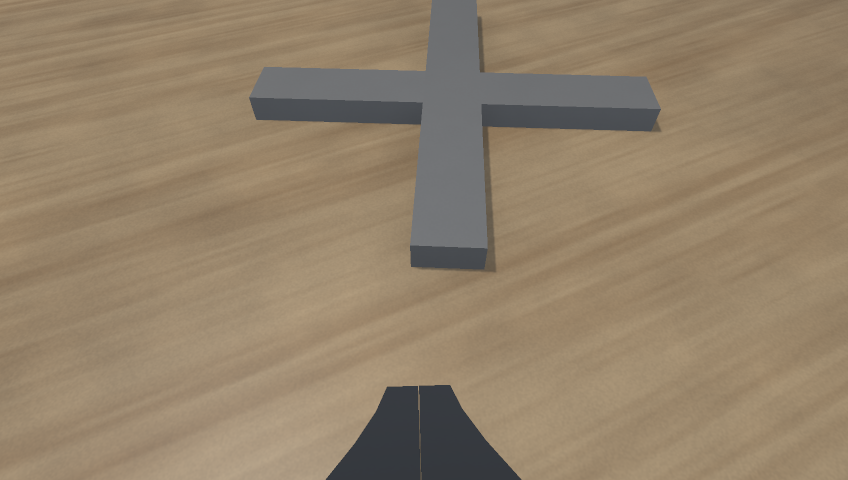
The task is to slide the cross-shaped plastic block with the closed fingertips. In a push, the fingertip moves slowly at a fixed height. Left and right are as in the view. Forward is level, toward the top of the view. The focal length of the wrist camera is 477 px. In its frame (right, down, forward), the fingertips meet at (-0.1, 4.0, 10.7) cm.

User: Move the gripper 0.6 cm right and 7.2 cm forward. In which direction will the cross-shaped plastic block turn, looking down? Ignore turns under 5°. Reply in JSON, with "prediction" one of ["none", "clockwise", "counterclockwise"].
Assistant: {"prediction": "none"}

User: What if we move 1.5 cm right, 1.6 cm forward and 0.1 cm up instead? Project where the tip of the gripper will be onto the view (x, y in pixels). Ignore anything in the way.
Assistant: (480, 353)
